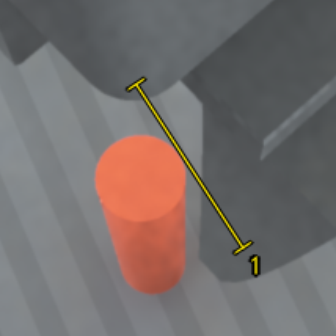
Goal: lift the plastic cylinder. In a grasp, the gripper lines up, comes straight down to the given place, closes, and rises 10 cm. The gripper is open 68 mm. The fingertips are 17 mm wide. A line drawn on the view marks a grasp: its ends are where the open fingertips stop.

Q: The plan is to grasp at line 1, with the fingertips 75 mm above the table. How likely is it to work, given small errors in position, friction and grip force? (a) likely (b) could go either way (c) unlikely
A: c
